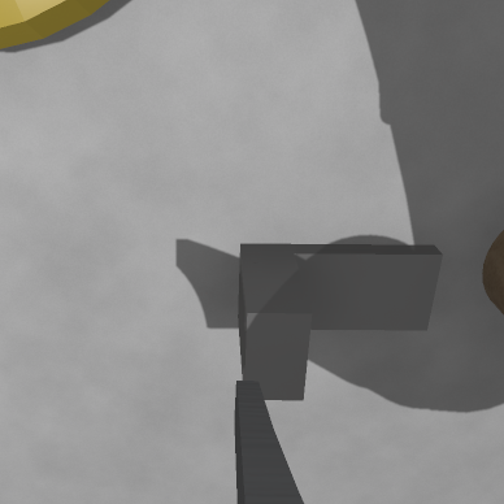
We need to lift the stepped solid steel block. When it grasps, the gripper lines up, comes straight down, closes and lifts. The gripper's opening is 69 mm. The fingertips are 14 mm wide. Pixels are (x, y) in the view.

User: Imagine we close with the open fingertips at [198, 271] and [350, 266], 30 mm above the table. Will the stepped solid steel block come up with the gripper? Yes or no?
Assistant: Yes
